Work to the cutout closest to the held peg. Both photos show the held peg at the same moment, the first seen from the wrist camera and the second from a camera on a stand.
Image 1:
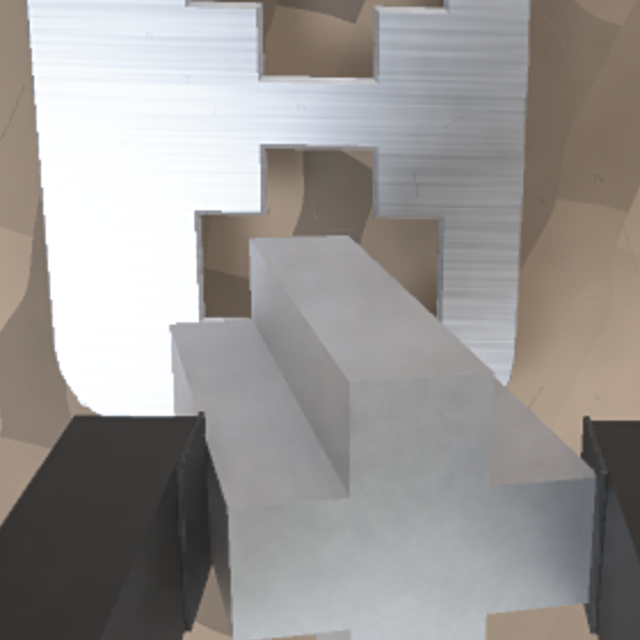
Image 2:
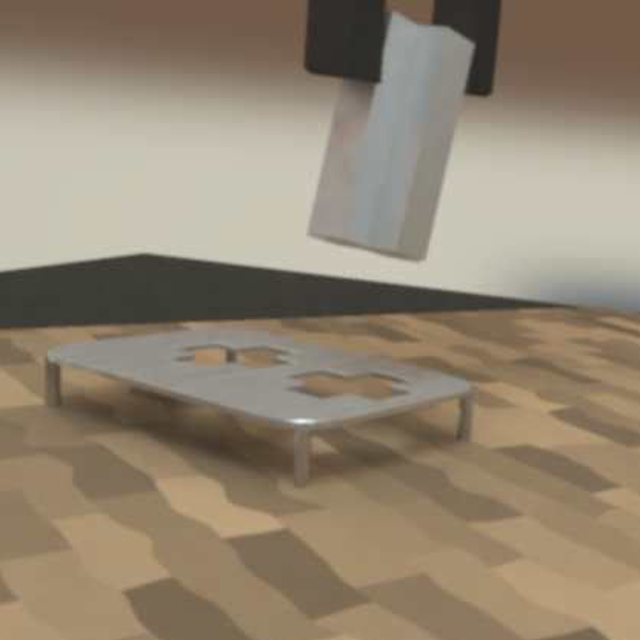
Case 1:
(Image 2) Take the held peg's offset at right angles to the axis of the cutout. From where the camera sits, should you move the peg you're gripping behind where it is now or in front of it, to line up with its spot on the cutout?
Behind
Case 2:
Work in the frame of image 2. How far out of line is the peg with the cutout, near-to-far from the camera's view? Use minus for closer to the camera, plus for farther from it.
-3.1 mm
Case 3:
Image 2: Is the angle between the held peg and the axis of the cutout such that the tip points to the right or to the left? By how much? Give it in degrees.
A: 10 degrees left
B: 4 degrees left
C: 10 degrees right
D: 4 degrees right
A
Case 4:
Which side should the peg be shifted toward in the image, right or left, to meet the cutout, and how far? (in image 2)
Left, 3.6 mm
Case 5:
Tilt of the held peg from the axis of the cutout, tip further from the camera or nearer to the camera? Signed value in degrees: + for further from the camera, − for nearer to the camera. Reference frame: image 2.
-10
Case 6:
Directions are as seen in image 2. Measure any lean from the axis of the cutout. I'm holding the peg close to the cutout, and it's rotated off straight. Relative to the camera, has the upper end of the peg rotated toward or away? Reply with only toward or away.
away
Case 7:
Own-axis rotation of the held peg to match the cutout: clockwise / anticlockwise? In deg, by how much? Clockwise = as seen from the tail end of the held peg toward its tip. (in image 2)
0 degrees
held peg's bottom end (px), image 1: x=301, y=363
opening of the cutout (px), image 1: x=320, y=270
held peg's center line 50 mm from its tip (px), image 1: x=370, y=476
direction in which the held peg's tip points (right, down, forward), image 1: [-0.27, -0.34, 0.90]
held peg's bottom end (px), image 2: x=365, y=248
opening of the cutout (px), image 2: x=348, y=382
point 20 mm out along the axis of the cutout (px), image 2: x=351, y=326
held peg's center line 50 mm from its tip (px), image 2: x=398, y=104
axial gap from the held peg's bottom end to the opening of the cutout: 47.5 mm
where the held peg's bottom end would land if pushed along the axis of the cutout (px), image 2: x=359, y=385
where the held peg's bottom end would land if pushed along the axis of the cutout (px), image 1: x=321, y=294
